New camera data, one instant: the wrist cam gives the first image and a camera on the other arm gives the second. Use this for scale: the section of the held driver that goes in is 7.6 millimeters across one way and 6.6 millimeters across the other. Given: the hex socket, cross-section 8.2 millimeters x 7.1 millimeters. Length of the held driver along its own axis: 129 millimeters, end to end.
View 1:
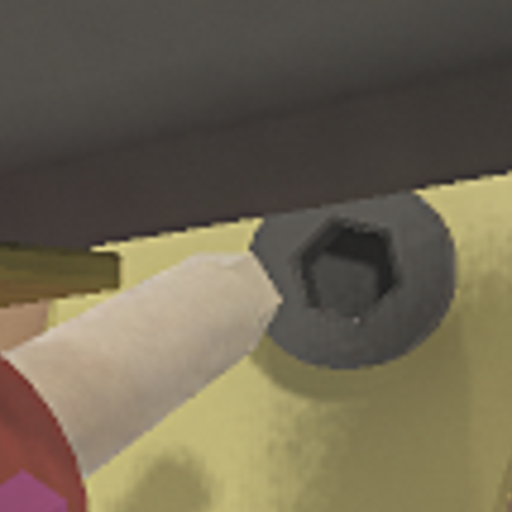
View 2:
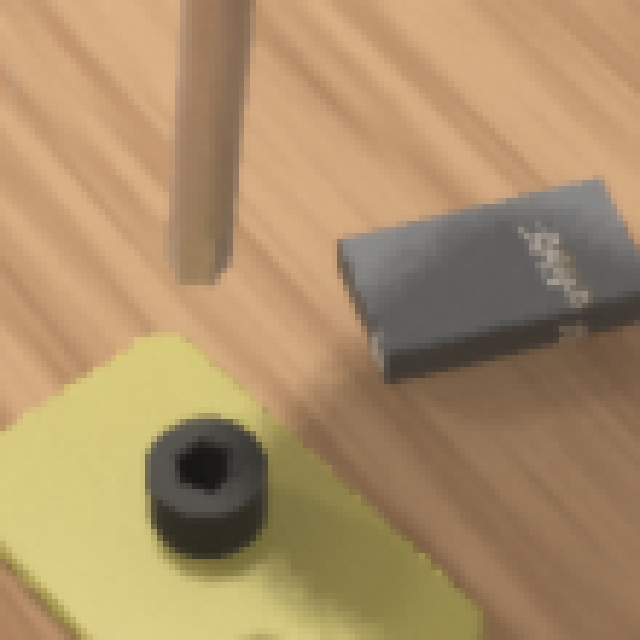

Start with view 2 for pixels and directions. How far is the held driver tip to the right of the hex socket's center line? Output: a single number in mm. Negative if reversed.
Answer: 0.4

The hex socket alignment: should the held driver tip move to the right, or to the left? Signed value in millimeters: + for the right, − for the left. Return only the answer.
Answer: -0.4

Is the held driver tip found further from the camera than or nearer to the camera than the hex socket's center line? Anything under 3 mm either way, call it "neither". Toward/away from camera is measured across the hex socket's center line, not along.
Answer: Nearer

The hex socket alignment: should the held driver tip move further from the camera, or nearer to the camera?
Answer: Further

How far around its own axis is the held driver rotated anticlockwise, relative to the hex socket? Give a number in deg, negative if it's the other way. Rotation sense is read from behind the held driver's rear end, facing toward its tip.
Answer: 16

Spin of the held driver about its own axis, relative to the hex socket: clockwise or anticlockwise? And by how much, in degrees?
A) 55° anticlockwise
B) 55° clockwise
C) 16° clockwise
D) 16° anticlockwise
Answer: D

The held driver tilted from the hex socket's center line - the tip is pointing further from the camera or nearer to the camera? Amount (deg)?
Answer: Further, 6°
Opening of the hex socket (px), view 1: [345, 271]
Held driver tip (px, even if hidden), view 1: [225, 301]
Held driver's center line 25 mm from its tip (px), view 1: [150, 349]
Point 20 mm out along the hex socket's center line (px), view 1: [316, 266]
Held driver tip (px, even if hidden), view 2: [197, 264]
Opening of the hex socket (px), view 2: [206, 465]
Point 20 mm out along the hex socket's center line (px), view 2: [200, 372]
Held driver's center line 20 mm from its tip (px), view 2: [205, 158]
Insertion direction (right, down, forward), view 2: [0.00, 0.63, 0.78]
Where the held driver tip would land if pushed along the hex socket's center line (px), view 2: [210, 490]
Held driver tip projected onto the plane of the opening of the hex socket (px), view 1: [309, 306]

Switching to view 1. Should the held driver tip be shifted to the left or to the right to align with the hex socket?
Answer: Right

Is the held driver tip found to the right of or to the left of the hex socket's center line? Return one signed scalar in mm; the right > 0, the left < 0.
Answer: -2.8
